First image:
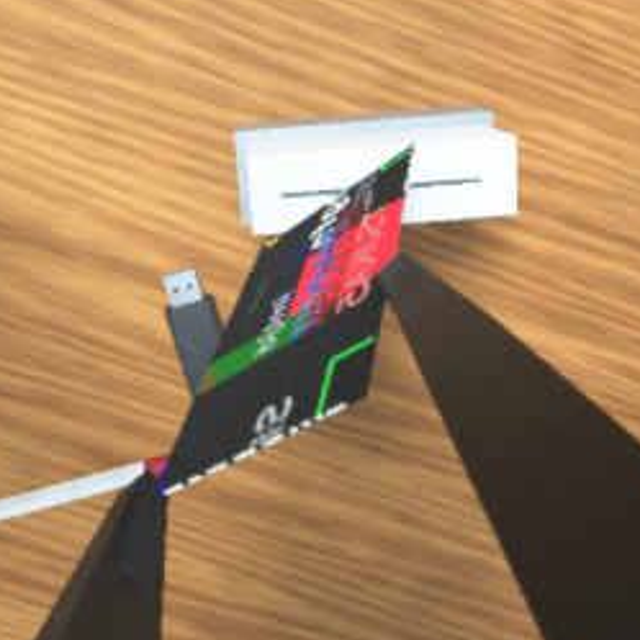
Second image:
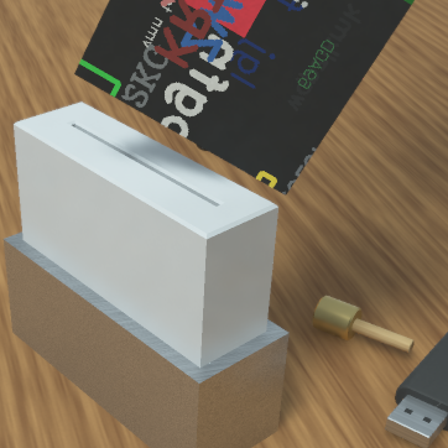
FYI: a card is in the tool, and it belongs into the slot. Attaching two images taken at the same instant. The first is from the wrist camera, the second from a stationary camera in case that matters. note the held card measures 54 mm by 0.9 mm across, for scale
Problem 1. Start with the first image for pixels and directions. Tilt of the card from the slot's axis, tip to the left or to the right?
right
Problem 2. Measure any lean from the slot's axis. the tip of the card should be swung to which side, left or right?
left
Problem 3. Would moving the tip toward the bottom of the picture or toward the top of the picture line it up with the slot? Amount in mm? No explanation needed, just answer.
1 mm up
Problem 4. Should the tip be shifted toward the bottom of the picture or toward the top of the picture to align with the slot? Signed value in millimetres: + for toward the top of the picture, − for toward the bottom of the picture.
+1
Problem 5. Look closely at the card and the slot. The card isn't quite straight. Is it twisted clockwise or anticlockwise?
anticlockwise
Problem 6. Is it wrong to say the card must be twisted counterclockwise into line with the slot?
Yes
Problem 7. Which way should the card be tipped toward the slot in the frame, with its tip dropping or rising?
dropping
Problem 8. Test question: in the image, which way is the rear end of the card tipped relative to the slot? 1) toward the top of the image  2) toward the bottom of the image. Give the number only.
2
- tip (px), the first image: [332, 200]
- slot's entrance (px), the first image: [381, 188]
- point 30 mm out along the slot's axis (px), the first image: [400, 208]
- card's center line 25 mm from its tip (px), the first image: [313, 255]
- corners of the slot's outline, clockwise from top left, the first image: [284, 194], [477, 178], [478, 183], [284, 199]
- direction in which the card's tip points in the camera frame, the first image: [0.25, -0.56, 0.79]
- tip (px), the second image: [181, 135]
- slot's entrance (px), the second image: [140, 160]
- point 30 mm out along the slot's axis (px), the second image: [140, 36]
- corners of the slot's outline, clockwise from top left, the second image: [72, 124], [76, 122], [218, 201], [213, 203]
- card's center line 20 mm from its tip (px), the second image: [225, 57]
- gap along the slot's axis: 12 mm
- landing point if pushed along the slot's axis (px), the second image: [180, 182]
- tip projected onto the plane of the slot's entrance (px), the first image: [328, 193]
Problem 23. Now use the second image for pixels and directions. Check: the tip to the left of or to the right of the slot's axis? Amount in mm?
9 mm right
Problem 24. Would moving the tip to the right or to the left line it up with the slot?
left
